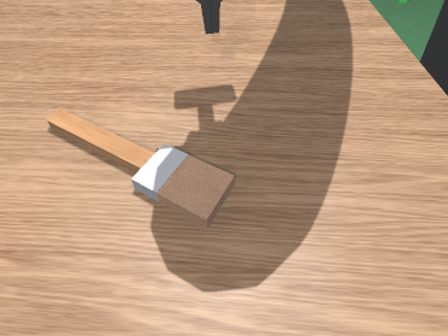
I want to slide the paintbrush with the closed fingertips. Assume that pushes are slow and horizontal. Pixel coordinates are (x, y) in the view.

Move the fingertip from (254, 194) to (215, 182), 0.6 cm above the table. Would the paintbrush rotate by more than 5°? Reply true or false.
false

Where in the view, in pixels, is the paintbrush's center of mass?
(141, 161)

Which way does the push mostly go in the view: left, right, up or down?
left
